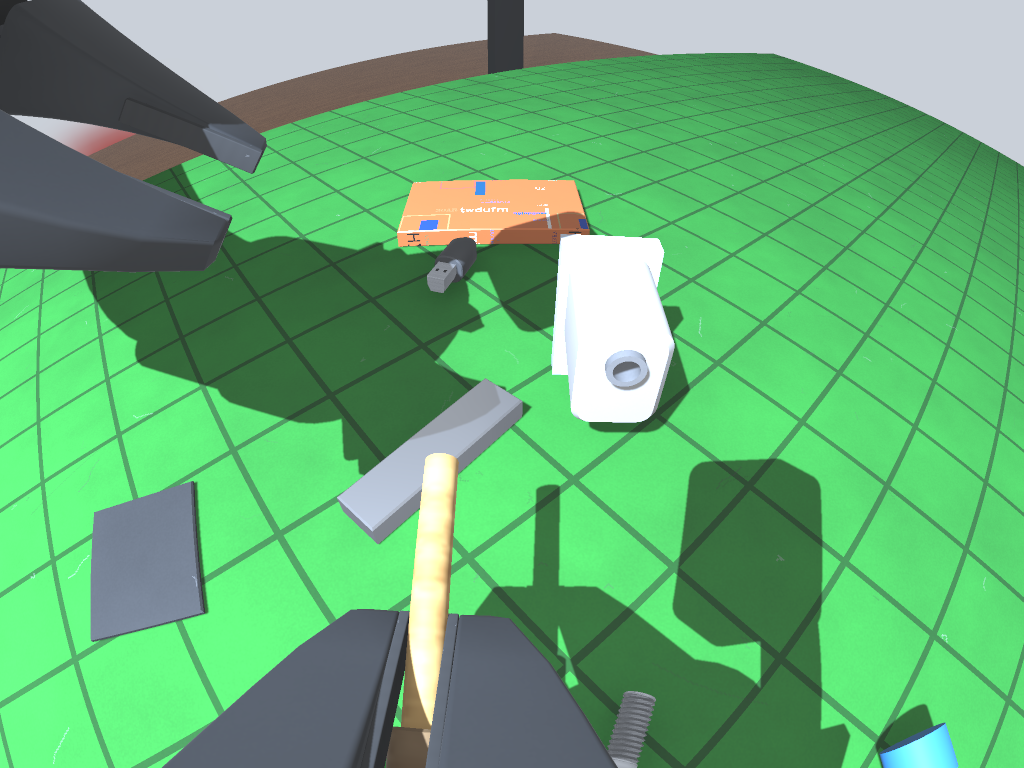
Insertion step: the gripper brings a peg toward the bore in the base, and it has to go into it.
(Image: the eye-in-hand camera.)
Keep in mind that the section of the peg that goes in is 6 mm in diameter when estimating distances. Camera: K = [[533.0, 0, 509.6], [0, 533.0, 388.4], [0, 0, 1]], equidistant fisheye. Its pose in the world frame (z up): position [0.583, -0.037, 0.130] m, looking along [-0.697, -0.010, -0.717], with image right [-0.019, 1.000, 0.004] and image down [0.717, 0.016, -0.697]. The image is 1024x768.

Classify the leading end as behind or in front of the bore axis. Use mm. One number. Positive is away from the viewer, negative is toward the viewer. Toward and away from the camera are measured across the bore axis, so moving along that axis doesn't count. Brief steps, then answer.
Leading end at (442, 461), bore at (626, 371)
Gap along the axis ≈ 40.5 mm
Pushed straight in, it lands at (460, 319)
Its miss has a component of 61.3 px toward the viewer
Scale that way ≈ 3.13 px/mm
Offset = 61.3 / 3.13 = 19.6 mm
=> -19.6
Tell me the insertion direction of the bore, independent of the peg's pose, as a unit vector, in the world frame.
[-1.00, 0.00, 0.00]
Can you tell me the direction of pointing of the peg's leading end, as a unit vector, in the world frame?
[-0.99, 0.00, 0.11]
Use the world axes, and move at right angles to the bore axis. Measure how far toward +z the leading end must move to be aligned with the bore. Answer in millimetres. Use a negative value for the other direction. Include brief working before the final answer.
Move to the right ≈ 39.4 mm, along [0.00, 1.00, 0.09]
Move away from the viewer ≈ 19.6 mm, along [0.00, 0.09, -1.00]
z: 39.4 × 0.09 + 19.6 × -1.0 = -16.1 mm
=> -16.1
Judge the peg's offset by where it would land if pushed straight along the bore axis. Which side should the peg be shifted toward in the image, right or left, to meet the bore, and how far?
Right, 39.4 mm
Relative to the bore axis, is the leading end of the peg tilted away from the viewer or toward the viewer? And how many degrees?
toward, 6°
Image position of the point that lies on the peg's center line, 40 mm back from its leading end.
(423, 691)
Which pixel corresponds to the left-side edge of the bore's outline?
(612, 372)
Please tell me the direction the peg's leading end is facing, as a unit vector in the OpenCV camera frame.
[0.02, -0.79, 0.61]
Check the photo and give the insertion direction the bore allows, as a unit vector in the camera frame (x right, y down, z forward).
[0.02, -0.72, 0.70]
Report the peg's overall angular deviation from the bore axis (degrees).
6°
